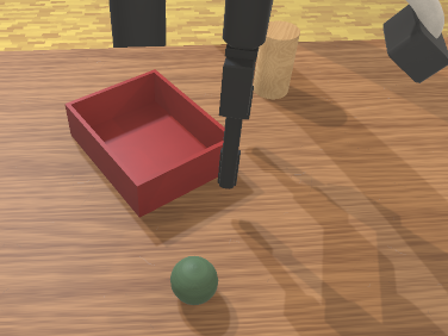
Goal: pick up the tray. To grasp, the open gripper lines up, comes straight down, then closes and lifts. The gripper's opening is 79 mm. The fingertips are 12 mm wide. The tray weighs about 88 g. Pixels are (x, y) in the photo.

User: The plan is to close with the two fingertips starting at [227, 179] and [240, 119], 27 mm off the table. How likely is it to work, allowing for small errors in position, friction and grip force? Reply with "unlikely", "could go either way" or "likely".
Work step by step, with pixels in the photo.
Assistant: Way in: clear.
The fingers overlap it by 11 mm from their tips.
They meet a corner or a slope.
That's too steep for friction to hold.
Answer: unlikely
